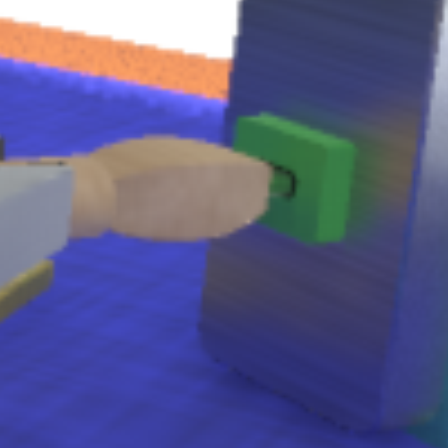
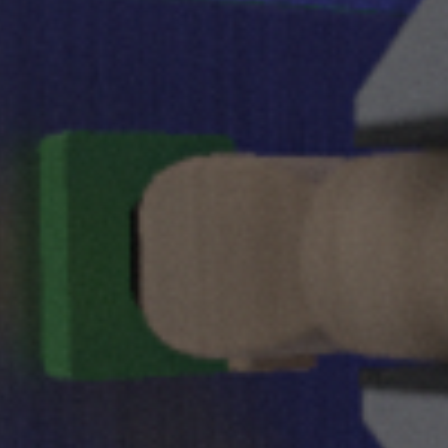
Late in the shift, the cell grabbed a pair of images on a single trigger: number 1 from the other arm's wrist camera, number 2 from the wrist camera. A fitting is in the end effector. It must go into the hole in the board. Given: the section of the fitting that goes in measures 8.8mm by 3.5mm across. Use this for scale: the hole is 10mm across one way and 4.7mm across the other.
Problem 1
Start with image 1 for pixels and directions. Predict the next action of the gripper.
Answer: It's lined up and straight, so guide it straight in.
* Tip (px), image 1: (273, 179)
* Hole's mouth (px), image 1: (275, 179)
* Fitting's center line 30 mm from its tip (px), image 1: (122, 192)
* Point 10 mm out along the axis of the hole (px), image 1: (227, 183)
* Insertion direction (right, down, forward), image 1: [0.75, -0.02, 0.66]
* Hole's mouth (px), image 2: (155, 254)
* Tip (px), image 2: (156, 256)
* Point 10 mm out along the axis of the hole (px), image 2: (205, 253)
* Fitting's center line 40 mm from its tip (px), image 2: (400, 255)
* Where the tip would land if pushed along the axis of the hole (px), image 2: (156, 256)
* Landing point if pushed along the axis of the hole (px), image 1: (274, 179)
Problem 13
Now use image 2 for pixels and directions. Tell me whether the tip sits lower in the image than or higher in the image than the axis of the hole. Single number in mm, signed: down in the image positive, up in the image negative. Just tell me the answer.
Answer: 0.1
